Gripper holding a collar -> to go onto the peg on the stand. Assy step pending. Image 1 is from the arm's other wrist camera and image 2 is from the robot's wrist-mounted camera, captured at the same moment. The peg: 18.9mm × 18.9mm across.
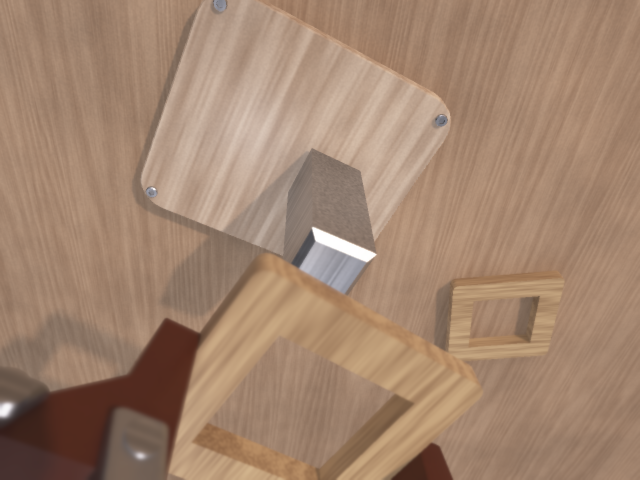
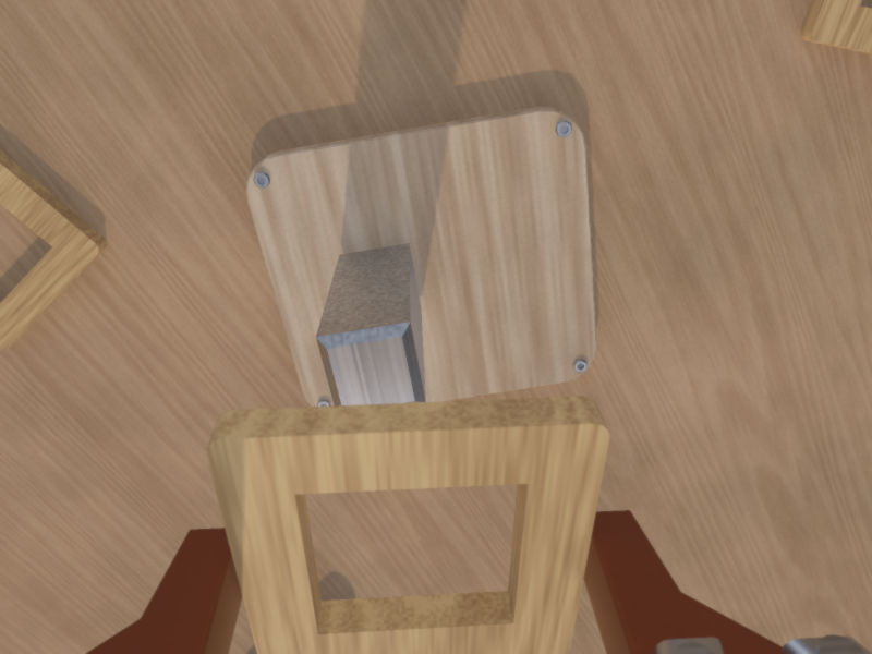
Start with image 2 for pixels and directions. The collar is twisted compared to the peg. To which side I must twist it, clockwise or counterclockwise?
Counterclockwise
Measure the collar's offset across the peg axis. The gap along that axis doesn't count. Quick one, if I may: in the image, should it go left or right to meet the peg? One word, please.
left
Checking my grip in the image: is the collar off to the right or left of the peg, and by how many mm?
Right, 7.8 mm
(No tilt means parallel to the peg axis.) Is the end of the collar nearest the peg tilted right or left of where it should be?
left
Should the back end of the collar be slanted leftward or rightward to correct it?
It should be slanted leftward.
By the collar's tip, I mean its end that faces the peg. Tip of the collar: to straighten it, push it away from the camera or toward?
Away
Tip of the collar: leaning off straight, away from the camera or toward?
Toward
